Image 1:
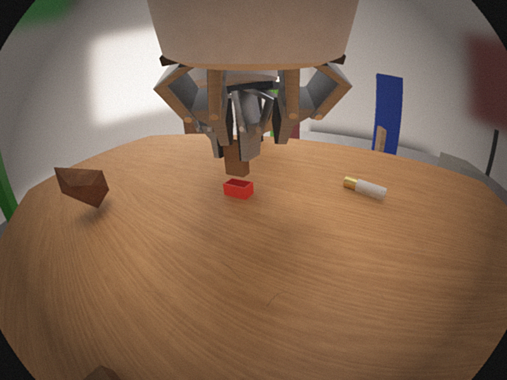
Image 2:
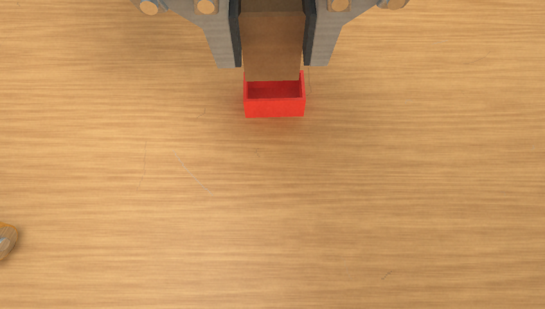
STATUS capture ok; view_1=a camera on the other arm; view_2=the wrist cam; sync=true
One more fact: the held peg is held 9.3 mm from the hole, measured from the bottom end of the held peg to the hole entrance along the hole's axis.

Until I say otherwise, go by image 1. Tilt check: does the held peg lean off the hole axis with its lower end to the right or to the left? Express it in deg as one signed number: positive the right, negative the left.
0
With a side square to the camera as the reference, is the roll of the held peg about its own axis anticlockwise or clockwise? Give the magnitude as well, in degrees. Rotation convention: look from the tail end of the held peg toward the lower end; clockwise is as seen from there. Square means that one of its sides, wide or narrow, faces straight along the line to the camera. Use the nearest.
36 deg clockwise
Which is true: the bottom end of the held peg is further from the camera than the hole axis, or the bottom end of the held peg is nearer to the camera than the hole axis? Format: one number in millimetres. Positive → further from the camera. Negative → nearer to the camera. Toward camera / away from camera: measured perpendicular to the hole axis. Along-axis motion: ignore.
-0.5
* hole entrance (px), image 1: (237, 182)
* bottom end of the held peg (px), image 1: (237, 174)
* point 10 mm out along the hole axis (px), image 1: (236, 173)
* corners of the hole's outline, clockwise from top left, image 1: (224, 183), (231, 178), (251, 182), (244, 187)
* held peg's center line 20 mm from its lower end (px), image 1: (236, 155)
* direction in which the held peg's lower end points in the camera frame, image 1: [0.05, 0.89, 0.46]
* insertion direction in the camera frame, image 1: [0.05, 0.89, 0.46]
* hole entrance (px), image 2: (274, 85)
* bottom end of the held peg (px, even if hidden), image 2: (271, 71)
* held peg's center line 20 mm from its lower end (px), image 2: (271, 35)
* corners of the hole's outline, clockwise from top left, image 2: (246, 74), (300, 72), (302, 97), (246, 98)
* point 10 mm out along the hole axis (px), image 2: (274, 70)
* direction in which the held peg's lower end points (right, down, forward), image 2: [0.00, 0.43, 0.90]
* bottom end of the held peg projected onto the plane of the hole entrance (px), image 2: (271, 85)
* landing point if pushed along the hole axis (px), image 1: (238, 182)
